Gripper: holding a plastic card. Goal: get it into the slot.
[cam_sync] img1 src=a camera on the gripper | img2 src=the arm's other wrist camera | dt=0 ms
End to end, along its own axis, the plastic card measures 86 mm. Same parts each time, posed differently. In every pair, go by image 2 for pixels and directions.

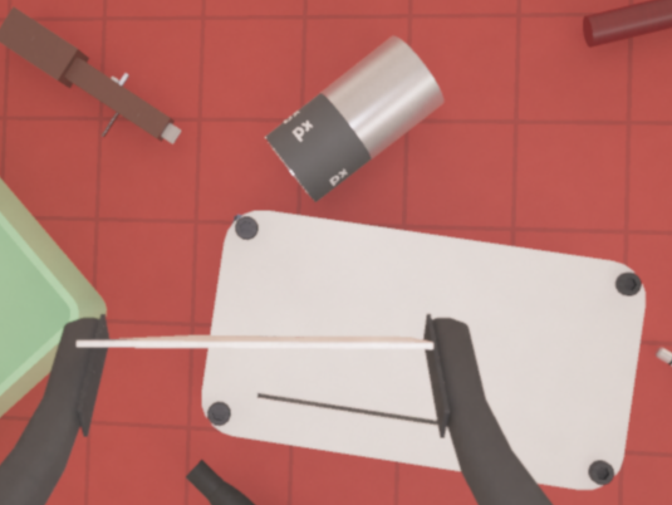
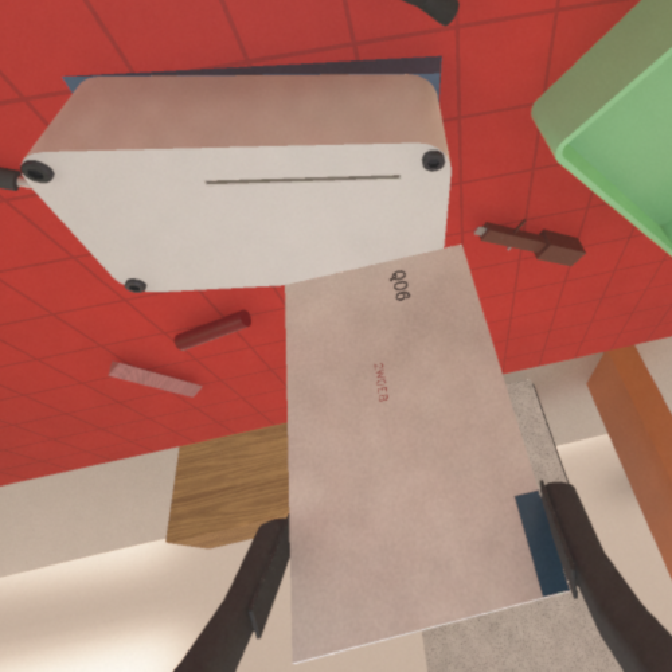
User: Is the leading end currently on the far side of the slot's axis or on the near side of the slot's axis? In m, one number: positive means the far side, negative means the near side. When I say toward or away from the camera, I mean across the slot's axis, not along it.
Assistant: +0.0156
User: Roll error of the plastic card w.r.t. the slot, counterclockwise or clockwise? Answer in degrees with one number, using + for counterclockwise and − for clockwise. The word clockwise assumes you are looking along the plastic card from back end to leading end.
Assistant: +8.6
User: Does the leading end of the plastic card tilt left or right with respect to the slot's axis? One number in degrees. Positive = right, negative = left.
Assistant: -6.7
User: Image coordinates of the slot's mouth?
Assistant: (305, 180)
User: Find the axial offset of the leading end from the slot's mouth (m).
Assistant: 0.0175 m

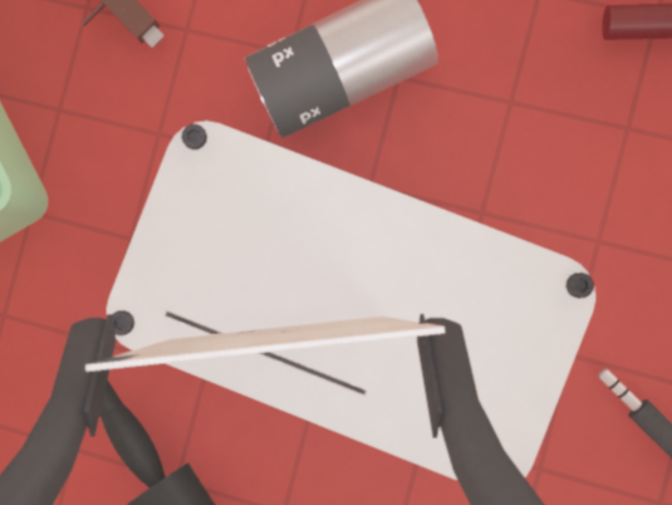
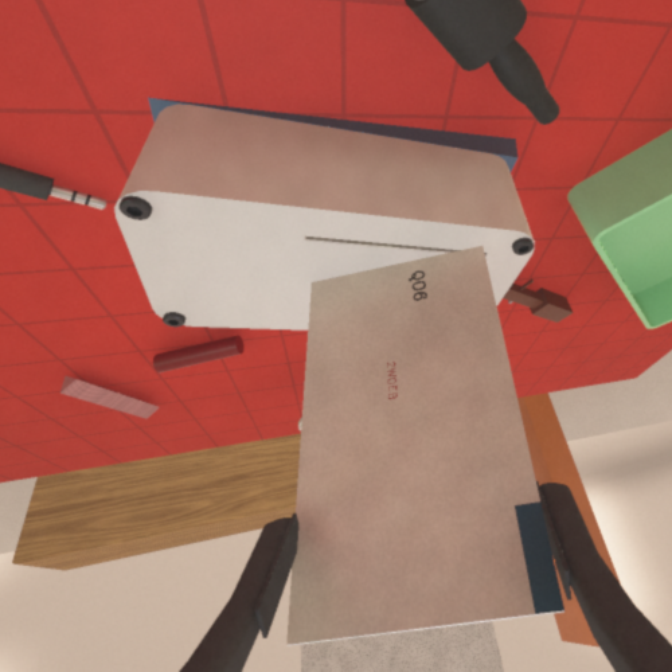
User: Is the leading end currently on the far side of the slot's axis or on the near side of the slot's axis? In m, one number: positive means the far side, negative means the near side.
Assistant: +0.0064
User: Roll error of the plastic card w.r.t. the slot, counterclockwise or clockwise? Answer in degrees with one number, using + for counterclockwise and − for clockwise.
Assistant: +27.7
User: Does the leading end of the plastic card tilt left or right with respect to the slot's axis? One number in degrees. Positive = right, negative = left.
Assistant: +0.5
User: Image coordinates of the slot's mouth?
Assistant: (401, 247)
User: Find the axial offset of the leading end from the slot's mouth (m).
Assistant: 0.0014 m
